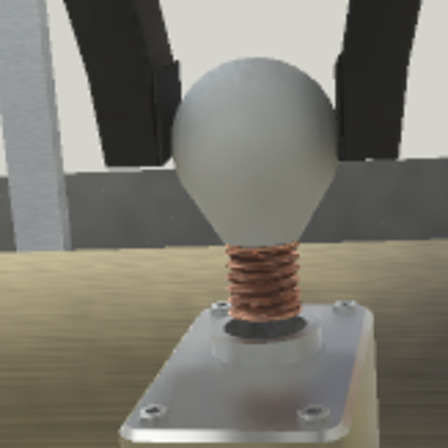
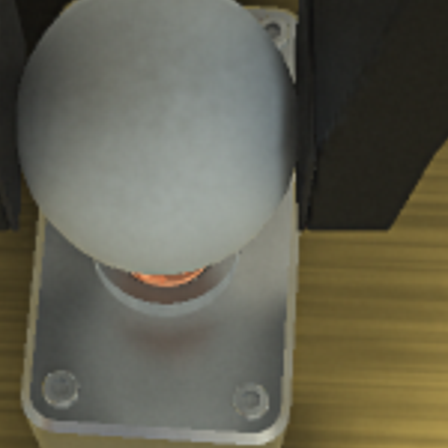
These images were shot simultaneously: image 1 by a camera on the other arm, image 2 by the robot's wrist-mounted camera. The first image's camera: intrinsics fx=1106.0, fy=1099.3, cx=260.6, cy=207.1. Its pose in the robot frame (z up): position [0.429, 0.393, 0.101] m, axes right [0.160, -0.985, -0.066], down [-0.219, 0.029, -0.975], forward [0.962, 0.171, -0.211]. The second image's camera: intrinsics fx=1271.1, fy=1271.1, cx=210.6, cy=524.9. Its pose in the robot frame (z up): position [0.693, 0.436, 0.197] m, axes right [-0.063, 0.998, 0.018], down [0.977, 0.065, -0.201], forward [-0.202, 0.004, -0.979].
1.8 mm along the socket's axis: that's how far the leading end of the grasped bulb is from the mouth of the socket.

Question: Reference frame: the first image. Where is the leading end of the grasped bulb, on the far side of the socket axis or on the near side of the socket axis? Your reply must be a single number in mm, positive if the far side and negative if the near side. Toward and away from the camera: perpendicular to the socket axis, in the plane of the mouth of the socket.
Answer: 1.7

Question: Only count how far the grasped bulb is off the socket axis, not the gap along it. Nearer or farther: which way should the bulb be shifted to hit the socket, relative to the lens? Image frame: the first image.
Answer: Nearer

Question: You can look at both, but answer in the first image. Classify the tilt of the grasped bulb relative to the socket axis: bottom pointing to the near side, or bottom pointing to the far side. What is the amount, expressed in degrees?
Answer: 3° to the near side

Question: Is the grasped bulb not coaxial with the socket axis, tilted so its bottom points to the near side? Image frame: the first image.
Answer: yes
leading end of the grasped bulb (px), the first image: (265, 313)
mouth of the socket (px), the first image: (265, 325)
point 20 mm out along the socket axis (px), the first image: (258, 220)
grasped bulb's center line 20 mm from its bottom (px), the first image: (259, 207)
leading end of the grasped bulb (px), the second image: (165, 238)
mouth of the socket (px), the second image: (165, 233)
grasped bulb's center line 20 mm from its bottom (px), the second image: (161, 176)
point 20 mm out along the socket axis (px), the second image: (162, 161)
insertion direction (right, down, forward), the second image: [-0.02, 0.20, 0.98]
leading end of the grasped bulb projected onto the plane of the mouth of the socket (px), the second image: (165, 244)
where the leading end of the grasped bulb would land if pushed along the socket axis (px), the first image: (266, 322)

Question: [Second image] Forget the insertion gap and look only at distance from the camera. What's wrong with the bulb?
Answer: Too close to the camera.
